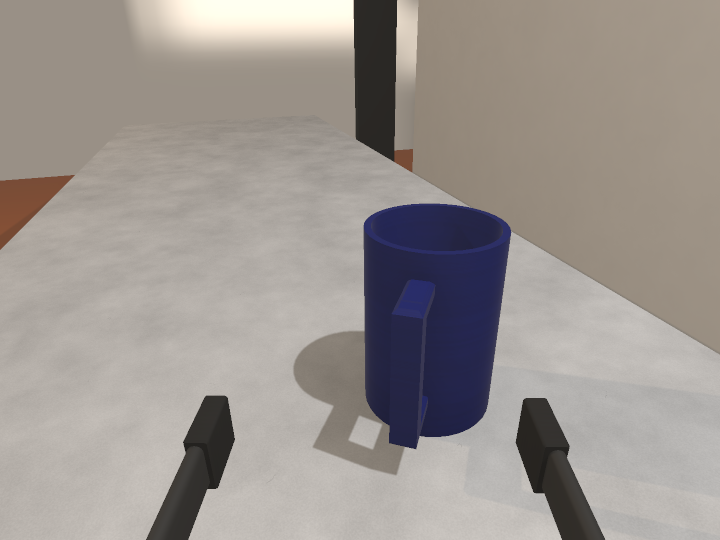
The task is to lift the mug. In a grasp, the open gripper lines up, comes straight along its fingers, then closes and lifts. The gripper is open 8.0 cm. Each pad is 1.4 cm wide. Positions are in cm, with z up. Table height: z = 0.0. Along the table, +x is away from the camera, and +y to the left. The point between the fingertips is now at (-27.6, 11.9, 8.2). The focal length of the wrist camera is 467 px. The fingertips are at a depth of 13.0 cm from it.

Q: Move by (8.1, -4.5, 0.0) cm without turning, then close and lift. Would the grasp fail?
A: No
